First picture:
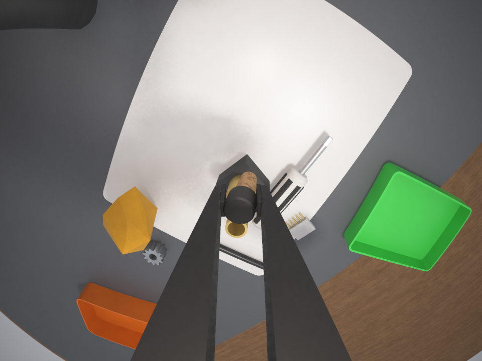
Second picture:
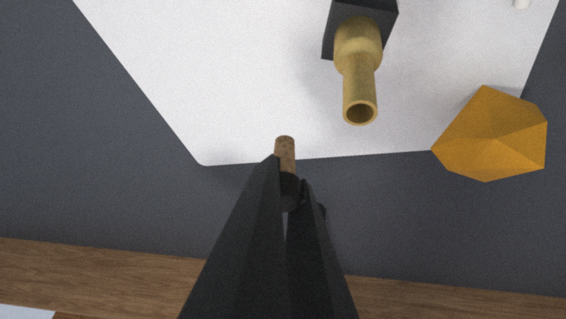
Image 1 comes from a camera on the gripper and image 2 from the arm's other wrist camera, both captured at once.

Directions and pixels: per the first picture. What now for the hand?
Tilt the held plug's rear end 5 degrees to the right and 3 degrees nearer to the camera, pivoting on its tip. Move the held plug 3.8 mm to the left and 44.6 mm further from the camera. Then slide it straight in.
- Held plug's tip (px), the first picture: (248, 179)
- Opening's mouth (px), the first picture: (236, 229)
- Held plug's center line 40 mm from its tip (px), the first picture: (238, 211)
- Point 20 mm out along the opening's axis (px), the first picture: (233, 245)
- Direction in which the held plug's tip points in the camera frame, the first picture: [0.16, -0.45, 0.88]
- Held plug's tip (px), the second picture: (284, 141)
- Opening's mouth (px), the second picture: (359, 113)
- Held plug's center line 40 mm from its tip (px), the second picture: (281, 204)
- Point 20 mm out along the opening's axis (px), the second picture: (361, 143)
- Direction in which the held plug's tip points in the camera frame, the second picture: [0.04, -0.81, 0.58]
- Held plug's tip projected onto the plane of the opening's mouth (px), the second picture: (285, 138)
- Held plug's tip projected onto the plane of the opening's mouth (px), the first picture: (248, 177)
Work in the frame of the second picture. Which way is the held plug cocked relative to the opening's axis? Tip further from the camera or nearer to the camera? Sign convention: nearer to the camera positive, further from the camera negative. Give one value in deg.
2
